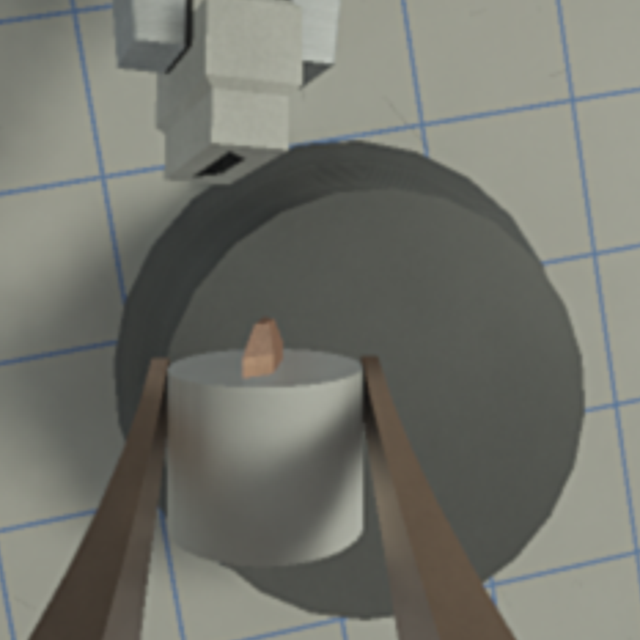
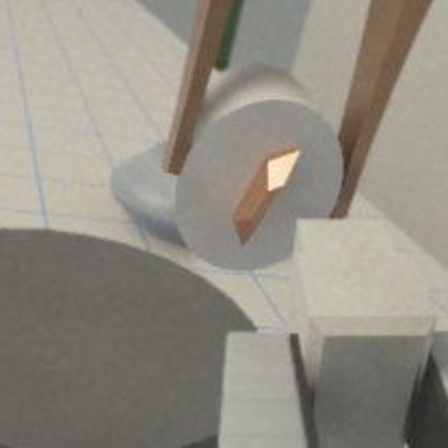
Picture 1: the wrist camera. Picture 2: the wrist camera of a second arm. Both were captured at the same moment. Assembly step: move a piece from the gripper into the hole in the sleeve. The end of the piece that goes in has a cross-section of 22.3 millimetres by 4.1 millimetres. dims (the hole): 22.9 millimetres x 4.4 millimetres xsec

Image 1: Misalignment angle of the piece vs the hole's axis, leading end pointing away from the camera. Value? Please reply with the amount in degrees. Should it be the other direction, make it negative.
-8

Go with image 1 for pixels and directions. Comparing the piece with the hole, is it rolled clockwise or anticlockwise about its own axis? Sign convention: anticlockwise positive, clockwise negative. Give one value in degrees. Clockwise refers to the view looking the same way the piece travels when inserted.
+27

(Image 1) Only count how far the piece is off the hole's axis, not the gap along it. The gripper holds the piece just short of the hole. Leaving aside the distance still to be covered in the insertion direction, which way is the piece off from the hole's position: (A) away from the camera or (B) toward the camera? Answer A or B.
A

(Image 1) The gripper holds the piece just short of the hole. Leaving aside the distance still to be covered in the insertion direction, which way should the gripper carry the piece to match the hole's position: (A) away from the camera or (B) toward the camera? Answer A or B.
B
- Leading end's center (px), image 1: (265, 320)
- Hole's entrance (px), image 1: (221, 166)
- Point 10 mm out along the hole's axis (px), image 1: (220, 225)
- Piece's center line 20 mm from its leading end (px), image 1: (265, 444)
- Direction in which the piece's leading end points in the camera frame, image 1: [0.00, -1.00, 0.03]
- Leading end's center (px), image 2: (264, 206)
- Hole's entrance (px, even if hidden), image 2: (327, 300)
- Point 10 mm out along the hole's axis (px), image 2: (317, 261)
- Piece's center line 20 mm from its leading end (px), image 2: (249, 165)
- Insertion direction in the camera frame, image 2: [0.00, 0.57, -0.82]
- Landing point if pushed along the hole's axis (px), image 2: (279, 296)
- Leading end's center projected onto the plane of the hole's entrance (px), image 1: (266, 168)

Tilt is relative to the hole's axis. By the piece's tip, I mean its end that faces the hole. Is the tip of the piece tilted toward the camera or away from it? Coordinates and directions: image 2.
toward

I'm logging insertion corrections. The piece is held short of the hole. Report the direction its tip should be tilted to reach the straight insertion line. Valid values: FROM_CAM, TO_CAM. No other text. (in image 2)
FROM_CAM
